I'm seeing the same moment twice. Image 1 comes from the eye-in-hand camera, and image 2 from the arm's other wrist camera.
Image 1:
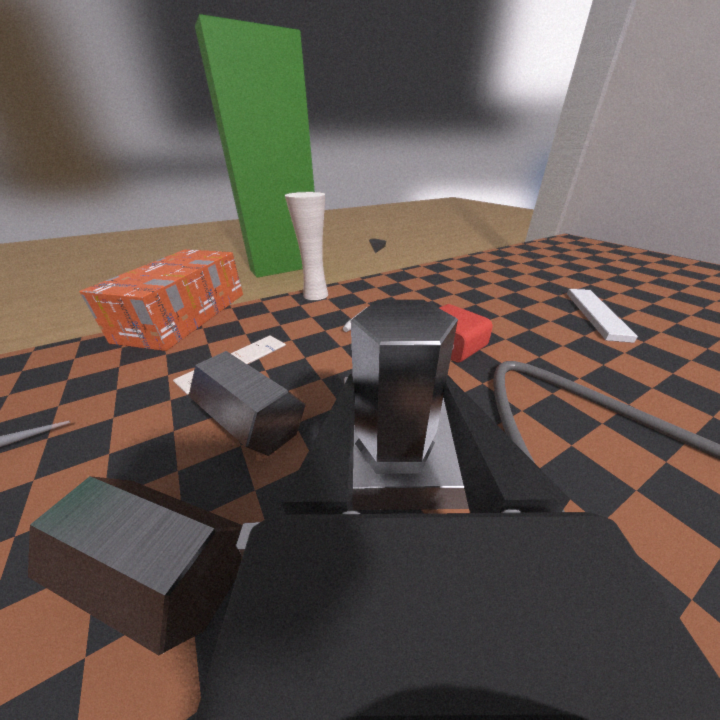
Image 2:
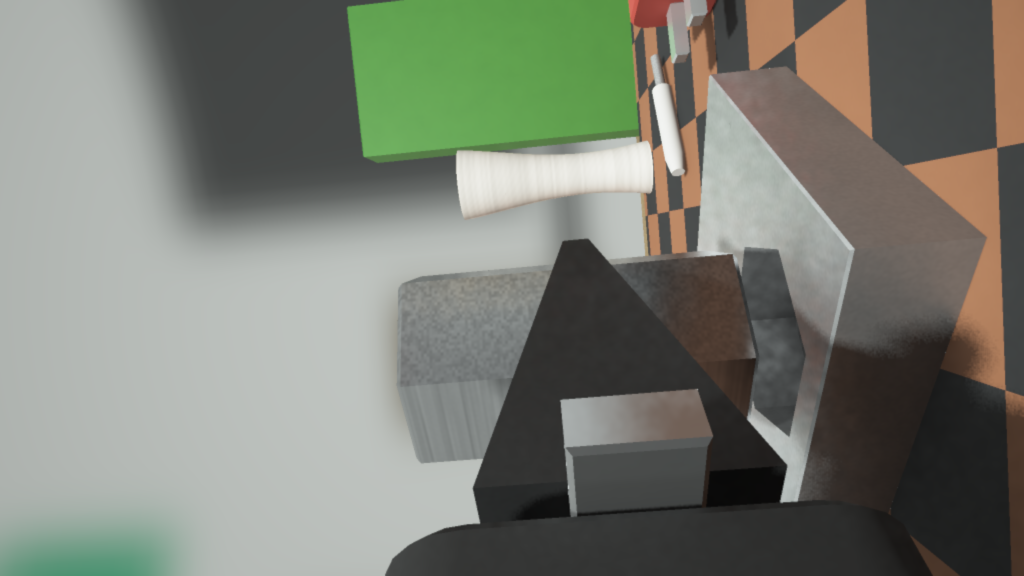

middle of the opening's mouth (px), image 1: [394, 443]
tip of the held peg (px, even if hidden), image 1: [395, 433]
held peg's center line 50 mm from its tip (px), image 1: [402, 340]
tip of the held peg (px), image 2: [727, 338]
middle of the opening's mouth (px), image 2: [765, 335]
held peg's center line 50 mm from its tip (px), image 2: [463, 360]
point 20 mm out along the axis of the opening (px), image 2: [657, 344]
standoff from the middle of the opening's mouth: 6.9 mm
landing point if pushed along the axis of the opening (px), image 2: [765, 335]
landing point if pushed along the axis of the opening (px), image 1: [395, 442]
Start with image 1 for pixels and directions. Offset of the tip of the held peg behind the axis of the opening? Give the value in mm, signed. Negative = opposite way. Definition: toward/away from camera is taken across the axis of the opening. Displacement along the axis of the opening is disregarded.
0.1
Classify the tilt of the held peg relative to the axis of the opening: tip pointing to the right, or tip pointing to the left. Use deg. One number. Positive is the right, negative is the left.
0
